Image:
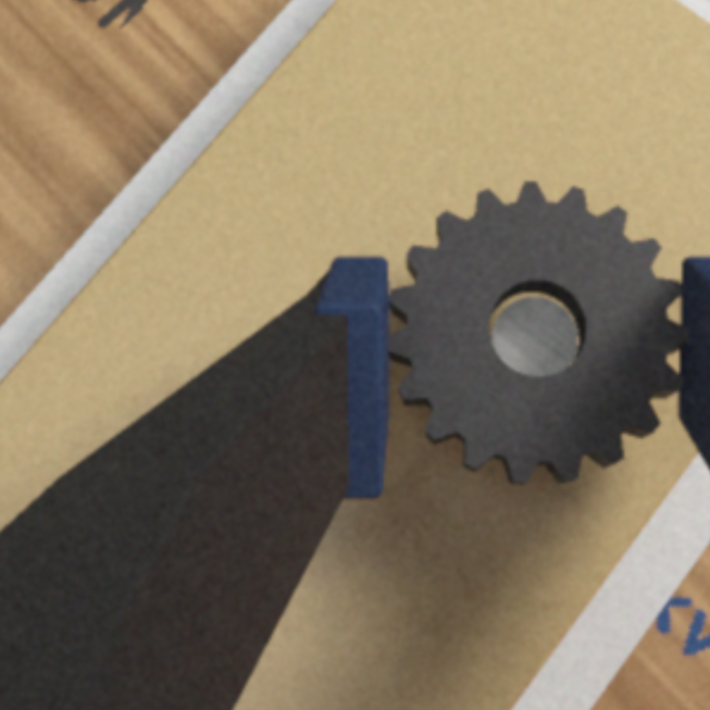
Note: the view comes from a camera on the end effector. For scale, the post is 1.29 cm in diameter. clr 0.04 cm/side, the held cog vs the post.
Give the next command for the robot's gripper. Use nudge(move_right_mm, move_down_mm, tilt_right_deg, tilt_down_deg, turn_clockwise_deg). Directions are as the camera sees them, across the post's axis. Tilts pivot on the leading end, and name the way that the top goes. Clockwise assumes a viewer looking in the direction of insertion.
nudge(0.4, 0.1, 0, 0, 0)

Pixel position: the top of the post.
(535, 339)

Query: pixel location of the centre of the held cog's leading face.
(532, 338)

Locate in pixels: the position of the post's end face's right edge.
(578, 339)

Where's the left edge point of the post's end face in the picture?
(491, 339)

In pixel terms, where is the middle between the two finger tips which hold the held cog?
(534, 339)

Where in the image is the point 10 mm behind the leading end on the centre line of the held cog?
(537, 327)

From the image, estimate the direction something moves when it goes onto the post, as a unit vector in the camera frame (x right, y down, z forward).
[0.00, 0.27, 0.96]

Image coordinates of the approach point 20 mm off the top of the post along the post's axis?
(547, 317)

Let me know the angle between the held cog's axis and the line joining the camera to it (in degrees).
9.7°

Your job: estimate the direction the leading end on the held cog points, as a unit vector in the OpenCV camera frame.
[0.00, 0.27, 0.96]

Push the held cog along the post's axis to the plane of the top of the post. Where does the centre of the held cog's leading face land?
(532, 338)

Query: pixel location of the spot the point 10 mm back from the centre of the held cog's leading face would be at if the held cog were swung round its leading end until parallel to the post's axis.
(537, 328)
